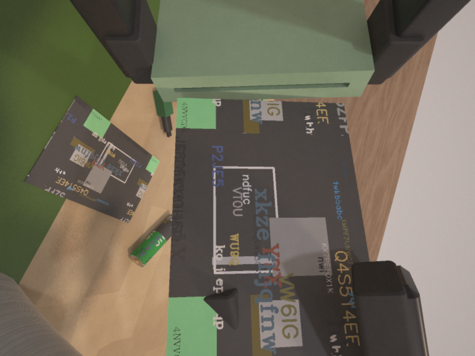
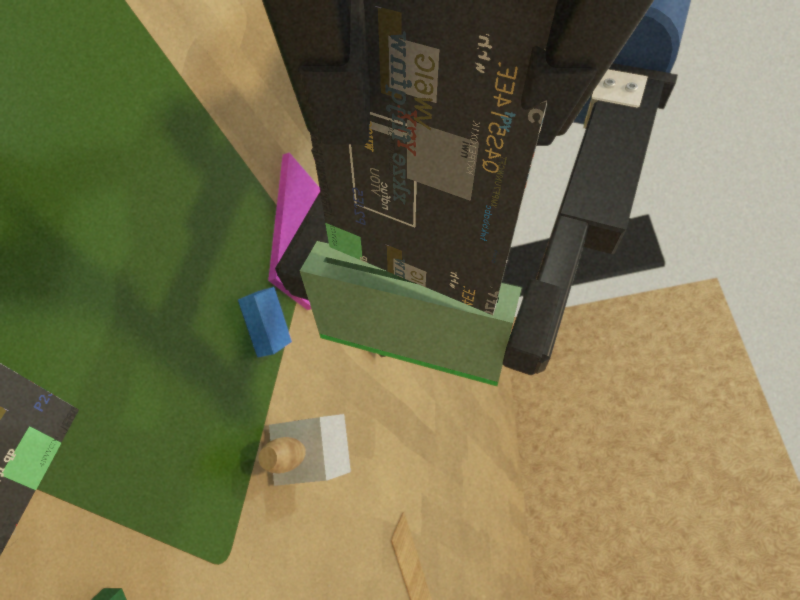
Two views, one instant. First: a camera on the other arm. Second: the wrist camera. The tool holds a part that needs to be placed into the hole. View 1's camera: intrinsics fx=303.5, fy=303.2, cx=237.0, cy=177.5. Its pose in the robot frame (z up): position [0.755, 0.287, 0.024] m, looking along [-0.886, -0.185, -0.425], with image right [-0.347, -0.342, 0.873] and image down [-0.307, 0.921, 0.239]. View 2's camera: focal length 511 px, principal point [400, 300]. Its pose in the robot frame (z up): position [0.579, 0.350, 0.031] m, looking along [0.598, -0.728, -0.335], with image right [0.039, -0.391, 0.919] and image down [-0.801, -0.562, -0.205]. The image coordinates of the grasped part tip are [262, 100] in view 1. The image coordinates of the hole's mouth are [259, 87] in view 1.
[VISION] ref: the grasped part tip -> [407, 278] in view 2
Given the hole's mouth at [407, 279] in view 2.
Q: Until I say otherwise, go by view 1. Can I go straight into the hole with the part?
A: No. Tilt the part's back end 2° left, pivoting on its tip. Roll it 10° counterclockwise, as seen from its back end. Move the part 0.8 mm left and 2.5 mm toward the camera. Then guide it straight in.

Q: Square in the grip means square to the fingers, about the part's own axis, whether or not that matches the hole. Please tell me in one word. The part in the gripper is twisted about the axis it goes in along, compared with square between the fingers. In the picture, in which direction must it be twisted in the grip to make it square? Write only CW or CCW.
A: CCW

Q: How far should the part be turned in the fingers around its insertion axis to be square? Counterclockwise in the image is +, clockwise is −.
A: 28°
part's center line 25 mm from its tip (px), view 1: [267, 174]
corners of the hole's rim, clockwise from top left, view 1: [173, 88], [349, 82], [347, 87], [175, 92]
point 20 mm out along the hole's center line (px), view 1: [260, 145]
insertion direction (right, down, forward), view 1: [0.01, -0.95, 0.32]
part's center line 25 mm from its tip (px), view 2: [408, 217]
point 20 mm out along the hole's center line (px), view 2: [405, 232]
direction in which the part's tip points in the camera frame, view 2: [0.00, 0.59, 0.81]
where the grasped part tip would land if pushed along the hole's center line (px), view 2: [408, 285]
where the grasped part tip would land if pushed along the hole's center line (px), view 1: [262, 92]

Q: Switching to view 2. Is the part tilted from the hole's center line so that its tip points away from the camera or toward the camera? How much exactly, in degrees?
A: away, 1°
